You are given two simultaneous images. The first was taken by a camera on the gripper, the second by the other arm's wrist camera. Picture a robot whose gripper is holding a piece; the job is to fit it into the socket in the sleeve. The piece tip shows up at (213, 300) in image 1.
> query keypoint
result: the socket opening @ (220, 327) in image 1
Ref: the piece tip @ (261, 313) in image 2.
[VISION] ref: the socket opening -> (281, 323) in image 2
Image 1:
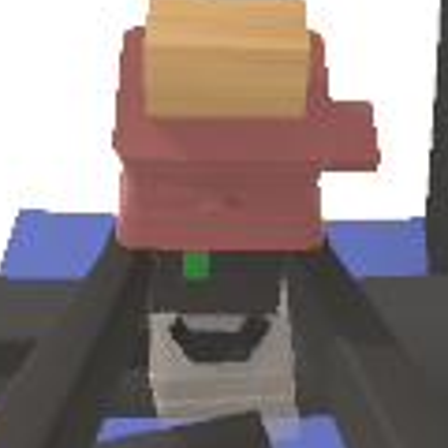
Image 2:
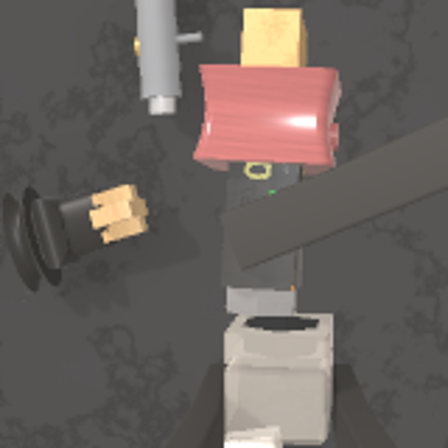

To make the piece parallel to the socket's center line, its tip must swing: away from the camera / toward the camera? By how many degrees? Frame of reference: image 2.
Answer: 6° away

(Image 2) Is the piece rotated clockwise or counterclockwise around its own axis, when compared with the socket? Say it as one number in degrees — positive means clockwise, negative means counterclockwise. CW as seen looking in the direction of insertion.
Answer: 0
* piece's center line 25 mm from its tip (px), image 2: (267, 196)
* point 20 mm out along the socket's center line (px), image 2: (283, 230)
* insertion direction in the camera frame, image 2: [-0.01, 0.99, -0.13]
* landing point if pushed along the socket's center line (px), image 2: (261, 323)
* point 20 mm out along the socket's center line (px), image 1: (209, 252)
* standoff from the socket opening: 2.2 mm
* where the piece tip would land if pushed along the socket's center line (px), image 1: (215, 308)
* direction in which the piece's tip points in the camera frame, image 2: [-0.05, 0.97, -0.24]

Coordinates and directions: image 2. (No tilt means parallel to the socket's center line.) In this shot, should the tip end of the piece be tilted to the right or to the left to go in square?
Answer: It should be tilted to the right.

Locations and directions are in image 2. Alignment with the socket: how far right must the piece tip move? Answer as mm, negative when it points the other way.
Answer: 4.3

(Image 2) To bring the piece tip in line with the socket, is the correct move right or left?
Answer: right
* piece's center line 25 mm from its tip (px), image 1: (218, 206)

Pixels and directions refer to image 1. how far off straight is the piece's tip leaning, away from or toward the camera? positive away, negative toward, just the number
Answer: +2°
